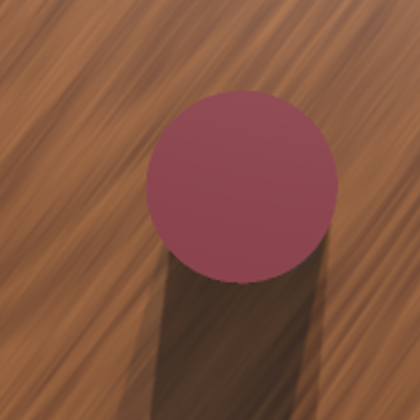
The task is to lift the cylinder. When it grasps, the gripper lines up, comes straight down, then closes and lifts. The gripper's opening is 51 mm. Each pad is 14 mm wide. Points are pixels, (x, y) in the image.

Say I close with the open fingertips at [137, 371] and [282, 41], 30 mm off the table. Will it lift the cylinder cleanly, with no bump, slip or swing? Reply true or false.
true
